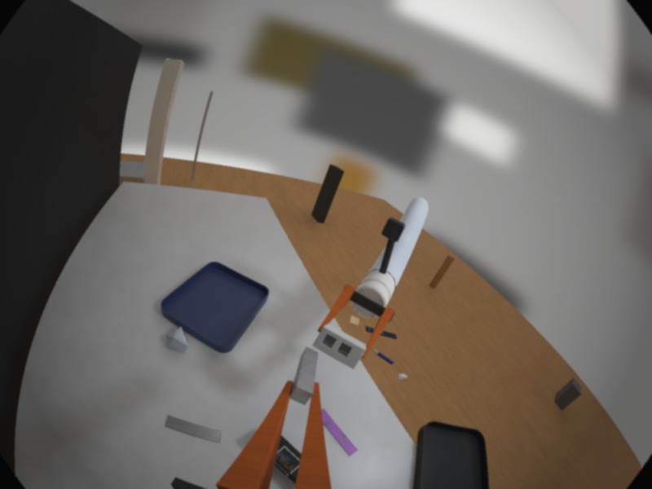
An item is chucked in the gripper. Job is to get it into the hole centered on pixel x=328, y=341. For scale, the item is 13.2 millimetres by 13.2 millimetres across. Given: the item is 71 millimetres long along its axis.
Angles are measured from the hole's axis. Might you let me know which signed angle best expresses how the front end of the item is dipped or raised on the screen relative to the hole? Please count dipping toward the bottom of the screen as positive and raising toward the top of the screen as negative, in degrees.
-14.6°

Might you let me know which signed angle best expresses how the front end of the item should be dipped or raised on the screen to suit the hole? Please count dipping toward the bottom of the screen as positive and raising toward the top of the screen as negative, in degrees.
+14.6°

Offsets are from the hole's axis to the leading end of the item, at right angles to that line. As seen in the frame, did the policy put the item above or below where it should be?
Below

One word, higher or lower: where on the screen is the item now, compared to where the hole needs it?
lower

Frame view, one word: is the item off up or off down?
down

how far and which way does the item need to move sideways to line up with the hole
12 mm right

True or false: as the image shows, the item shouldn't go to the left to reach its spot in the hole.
True

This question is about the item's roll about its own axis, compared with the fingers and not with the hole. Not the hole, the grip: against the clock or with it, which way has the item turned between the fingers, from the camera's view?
with

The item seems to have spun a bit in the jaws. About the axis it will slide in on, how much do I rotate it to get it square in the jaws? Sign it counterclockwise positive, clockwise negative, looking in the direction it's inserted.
26.9°

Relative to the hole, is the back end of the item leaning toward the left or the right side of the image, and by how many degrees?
Toward the right side, 7.9 degrees
